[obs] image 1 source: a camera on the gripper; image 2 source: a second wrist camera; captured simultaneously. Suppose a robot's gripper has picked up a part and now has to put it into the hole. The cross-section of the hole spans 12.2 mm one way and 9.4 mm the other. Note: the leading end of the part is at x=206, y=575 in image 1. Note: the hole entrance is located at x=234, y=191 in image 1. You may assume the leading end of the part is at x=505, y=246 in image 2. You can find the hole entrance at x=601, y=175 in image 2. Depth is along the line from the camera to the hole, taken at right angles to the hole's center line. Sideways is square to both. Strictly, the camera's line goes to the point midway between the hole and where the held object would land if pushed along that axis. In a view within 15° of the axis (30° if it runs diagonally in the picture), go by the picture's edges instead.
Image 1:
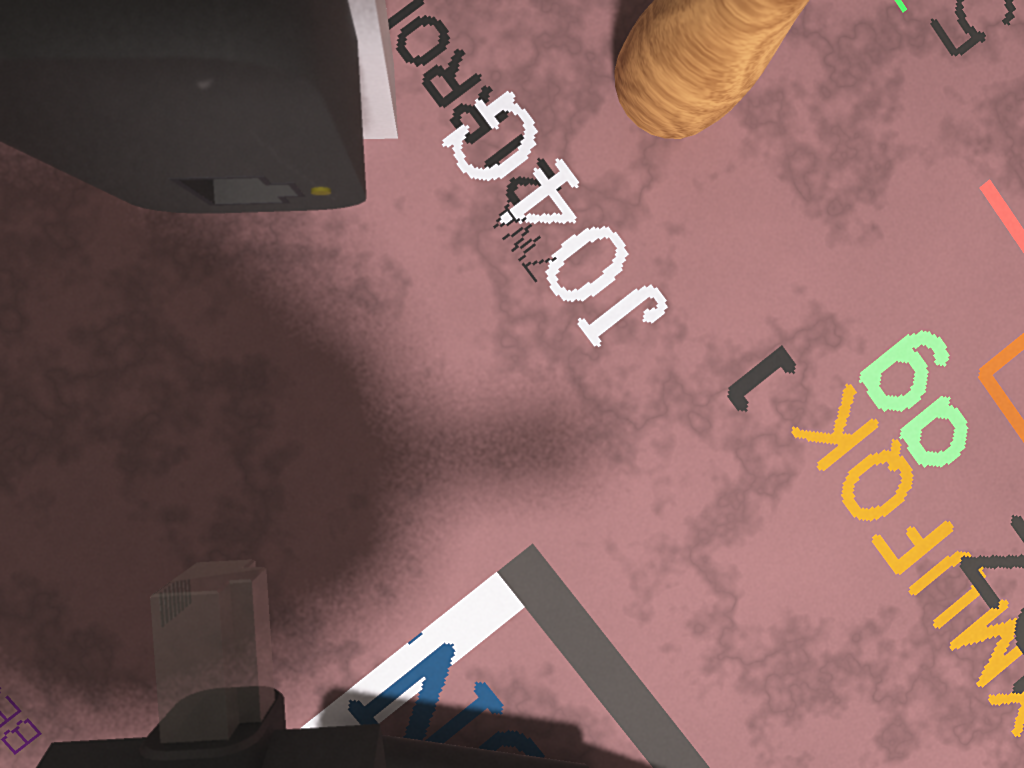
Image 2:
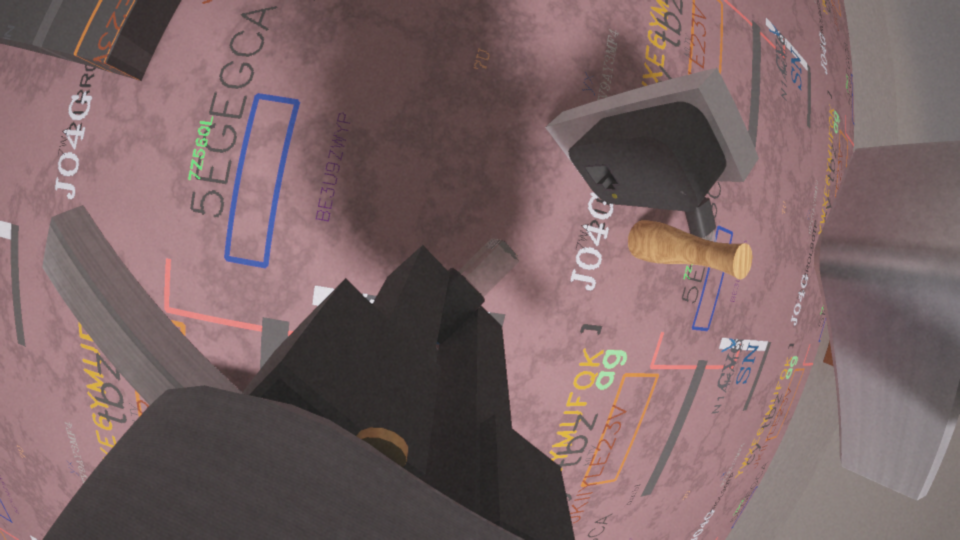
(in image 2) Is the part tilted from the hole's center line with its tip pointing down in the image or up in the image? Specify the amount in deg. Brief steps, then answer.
Tip at x=505, y=246
20 mm back along its center line: x=456, y=295
If it were straight, that would be at x=456, y=295
The difference has a component of 0.0 px down in the image
At about 3.47 px/mm, that's 0.0 / 3.47 = 0.0 mm
Its tail end leans asin(0.0 / 20) = 0° that way
Answer: 0 deg

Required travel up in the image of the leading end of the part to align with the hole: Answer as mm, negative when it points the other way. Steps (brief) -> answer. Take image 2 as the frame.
Tip at x=505, y=246, hole at x=601, y=175
Gap along the axis ≈ 39.4 mm
Pushed straight in, it lands at x=590, y=161
Its miss has a component of 16.8 px up in the image
Scale that way ≈ 3.13 px/mm
Offset = 16.8 / 3.13 = 5.4 mm
Answer: -5.4

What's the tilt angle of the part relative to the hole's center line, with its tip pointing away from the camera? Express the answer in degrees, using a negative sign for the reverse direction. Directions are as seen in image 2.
0

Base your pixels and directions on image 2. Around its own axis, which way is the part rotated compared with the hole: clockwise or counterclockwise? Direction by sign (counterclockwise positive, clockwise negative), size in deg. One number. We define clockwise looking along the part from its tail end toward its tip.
5

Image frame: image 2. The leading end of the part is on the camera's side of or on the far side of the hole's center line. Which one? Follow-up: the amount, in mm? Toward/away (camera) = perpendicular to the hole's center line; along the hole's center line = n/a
1.5 mm to the camera's side
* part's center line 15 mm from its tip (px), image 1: x=215, y=715
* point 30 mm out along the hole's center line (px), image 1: x=253, y=483
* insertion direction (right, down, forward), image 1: [-0.05, -1.00, -0.05]
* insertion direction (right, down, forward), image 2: [0.71, -0.70, 0.09]
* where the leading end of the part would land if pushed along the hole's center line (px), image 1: x=180, y=194
